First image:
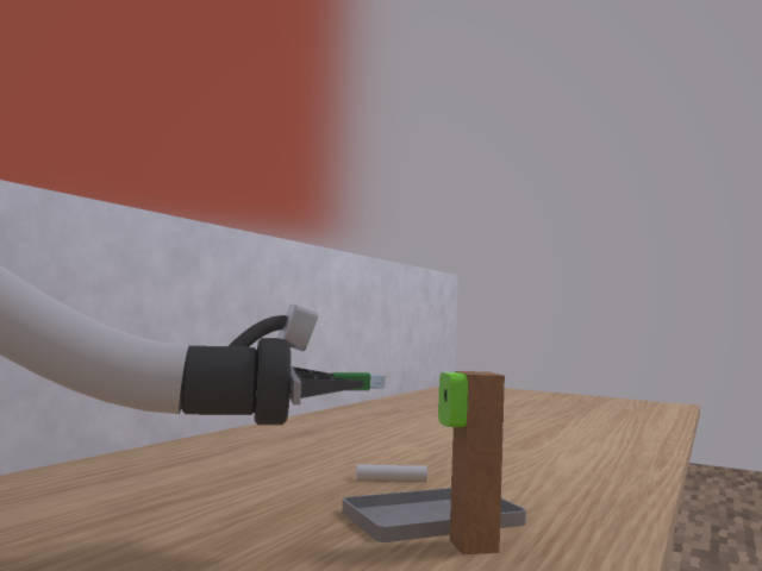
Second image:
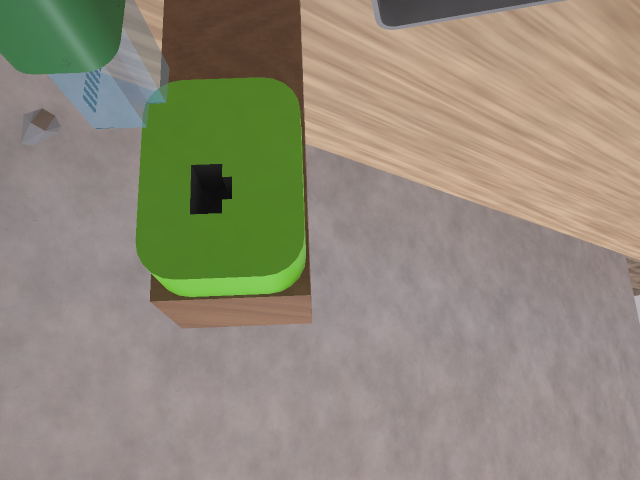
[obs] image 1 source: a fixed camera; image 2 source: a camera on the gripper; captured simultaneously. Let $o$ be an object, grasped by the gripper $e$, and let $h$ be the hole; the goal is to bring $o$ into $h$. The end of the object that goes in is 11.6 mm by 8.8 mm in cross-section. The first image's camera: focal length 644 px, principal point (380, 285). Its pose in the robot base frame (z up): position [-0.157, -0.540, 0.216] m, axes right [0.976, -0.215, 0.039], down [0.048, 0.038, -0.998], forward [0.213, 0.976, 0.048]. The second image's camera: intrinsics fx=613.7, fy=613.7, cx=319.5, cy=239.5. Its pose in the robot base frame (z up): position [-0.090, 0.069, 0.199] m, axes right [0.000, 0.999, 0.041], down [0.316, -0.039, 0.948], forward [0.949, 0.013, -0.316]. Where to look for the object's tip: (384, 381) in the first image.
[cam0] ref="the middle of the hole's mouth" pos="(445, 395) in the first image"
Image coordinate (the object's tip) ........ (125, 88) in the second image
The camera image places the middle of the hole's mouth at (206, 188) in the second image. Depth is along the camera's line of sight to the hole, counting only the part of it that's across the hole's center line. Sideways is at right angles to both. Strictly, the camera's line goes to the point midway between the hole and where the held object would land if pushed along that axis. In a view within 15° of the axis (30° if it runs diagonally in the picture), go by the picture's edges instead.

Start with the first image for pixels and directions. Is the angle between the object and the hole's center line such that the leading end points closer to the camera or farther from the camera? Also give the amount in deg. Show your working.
If it were straight, the object would be seen about 77° from end-on
It's seen about 73° from end-on
Its tail end leans 77 - 73 = 4° closer to the camera, so its leading end points farther from the camera
So: farther, 4 degrees
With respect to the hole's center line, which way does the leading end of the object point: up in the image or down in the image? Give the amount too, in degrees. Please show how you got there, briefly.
Leading end at (384, 381)
10 mm back along its center line: (374, 381)
If it were straight, that would be at (373, 381)
The difference has a component of 0.1 px down in the image
At about 1.09 px/mm, that's 0.1 / 1.09 = 0.1 mm
Its tail end leans asin(0.1 / 10) = 1° that way, so its leading end points up in the image
So: up, 1 degree
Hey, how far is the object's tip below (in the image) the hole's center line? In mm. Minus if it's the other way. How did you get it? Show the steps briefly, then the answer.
Leading end at (384, 381), hole at (445, 395)
Gap along the axis ≈ 60.0 mm
Pushed straight in, it lands at (446, 382)
Its miss has a component of 12.8 px up in the image
Scale that way ≈ 1.07 px/mm
Offset = 12.8 / 1.07 = 12.0 mm
So: -12.0
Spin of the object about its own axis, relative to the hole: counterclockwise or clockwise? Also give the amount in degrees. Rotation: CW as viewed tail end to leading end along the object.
clockwise, 2 degrees
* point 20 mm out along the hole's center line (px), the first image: (425, 395)
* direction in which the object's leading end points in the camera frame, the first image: [0.96, 0.05, 0.28]
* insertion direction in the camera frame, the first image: [0.98, 0.05, 0.21]
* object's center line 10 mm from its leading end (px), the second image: (92, 38)
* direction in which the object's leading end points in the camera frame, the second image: [0.07, 0.31, 0.95]
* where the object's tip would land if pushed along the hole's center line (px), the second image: (208, 239)
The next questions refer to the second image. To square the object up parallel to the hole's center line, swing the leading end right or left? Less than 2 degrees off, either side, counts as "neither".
left
